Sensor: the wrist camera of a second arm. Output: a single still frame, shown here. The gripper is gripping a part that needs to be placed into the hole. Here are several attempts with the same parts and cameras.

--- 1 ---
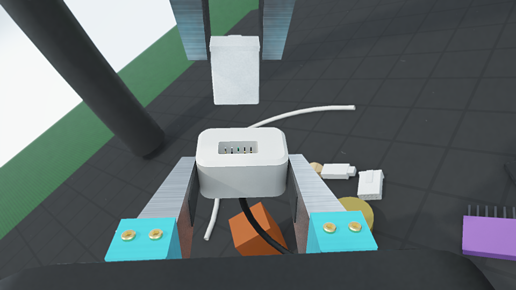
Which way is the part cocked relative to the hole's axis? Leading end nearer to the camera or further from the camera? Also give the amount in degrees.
0 degrees
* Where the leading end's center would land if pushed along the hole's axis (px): (238, 147)

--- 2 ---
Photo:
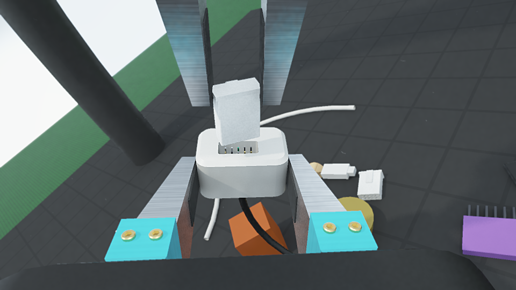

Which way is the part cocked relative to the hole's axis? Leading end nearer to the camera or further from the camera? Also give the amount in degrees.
0 degrees
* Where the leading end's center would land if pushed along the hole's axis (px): (238, 149)

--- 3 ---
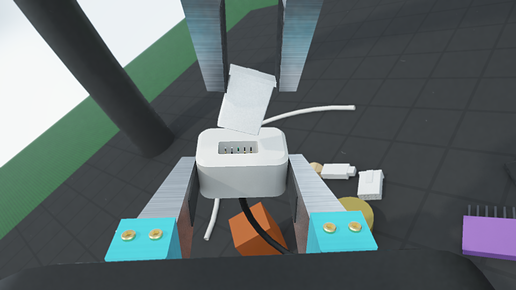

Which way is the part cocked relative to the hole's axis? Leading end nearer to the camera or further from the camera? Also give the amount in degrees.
12 degrees nearer
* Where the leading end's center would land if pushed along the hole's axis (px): (238, 149)

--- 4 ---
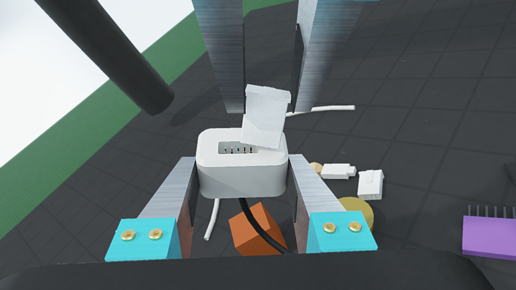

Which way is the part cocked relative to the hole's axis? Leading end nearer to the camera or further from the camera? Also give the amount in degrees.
10 degrees nearer
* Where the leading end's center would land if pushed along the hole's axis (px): (260, 146)

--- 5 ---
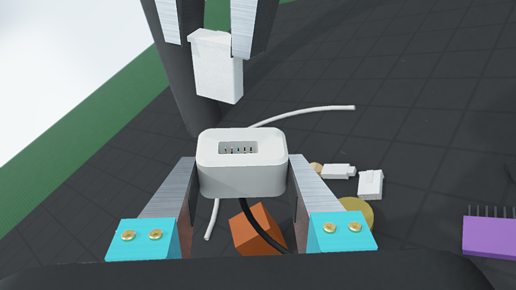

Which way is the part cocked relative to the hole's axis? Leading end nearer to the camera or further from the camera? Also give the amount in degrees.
0 degrees
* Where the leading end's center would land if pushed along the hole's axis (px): (223, 144)

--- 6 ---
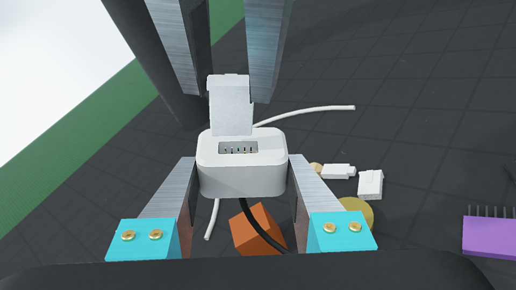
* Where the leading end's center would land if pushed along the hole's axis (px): (231, 147)

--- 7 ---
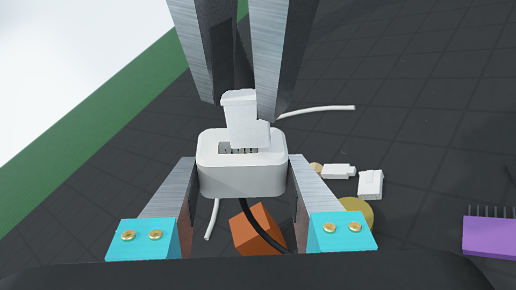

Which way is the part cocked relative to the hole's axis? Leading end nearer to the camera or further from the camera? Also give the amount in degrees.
3 degrees nearer
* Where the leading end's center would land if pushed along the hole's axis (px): (251, 147)

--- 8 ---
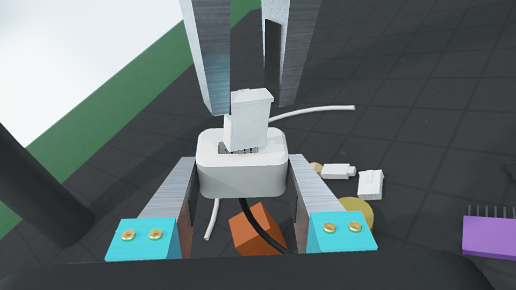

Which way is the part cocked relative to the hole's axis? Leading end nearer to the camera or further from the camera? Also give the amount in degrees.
3 degrees nearer
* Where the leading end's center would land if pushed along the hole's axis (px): (244, 148)
